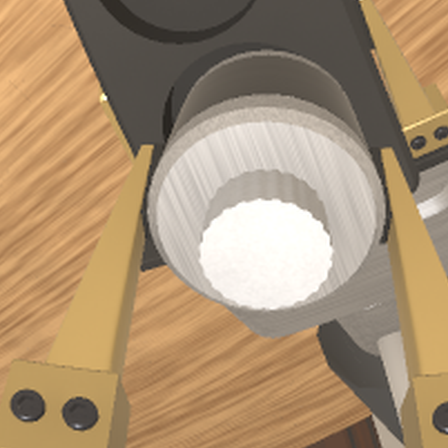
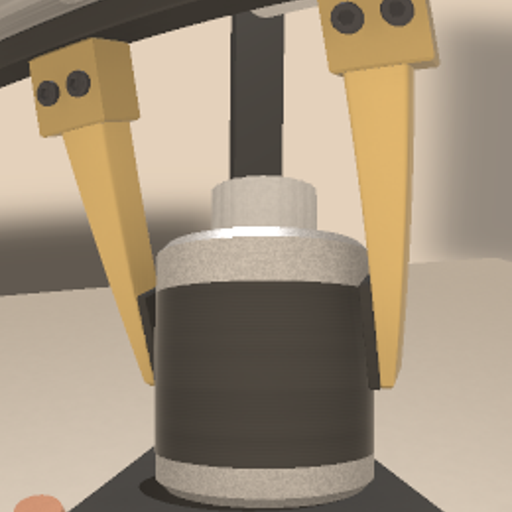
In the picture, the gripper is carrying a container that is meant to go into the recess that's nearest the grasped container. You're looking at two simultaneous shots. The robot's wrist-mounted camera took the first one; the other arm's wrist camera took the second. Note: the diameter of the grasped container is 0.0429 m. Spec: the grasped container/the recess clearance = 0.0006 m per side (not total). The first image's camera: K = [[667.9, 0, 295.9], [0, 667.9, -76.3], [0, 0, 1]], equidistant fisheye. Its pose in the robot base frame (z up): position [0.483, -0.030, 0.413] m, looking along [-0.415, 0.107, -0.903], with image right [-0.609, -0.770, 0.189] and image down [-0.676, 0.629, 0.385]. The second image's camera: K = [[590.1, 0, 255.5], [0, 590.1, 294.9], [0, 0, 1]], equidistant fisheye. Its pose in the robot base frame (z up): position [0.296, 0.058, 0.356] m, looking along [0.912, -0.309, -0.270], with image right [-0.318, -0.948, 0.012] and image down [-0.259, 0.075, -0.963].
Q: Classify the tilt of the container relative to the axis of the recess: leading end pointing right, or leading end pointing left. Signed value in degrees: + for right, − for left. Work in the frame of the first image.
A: 0

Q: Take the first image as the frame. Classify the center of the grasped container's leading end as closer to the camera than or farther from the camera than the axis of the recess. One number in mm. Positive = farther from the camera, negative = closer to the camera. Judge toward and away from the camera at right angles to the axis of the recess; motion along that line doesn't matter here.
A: 0.6

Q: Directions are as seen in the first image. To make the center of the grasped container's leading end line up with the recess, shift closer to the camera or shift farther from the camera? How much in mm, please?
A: closer, 0.6 mm

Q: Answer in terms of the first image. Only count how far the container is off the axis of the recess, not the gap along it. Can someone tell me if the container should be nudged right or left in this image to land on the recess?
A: It should be nudged left.
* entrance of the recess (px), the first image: (252, 129)
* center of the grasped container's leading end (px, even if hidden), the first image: (267, 133)
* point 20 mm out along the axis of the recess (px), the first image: (250, 161)
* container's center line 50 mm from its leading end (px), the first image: (266, 230)
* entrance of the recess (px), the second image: (249, 485)
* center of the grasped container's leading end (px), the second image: (264, 485)
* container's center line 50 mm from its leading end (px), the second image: (264, 235)
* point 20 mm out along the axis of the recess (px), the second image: (248, 387)
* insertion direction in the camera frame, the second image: [0.00, 0.99, -0.12]
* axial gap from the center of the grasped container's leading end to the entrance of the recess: 0.5 mm
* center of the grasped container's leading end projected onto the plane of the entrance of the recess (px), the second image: (264, 487)
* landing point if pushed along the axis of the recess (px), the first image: (267, 132)
